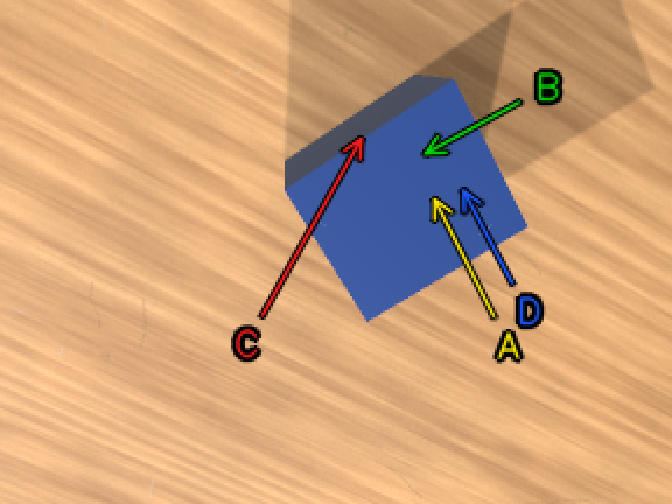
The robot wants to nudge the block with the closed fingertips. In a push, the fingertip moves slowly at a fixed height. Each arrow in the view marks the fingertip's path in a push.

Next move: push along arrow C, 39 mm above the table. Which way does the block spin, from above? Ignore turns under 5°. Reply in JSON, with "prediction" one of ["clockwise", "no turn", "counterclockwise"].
{"prediction": "clockwise"}
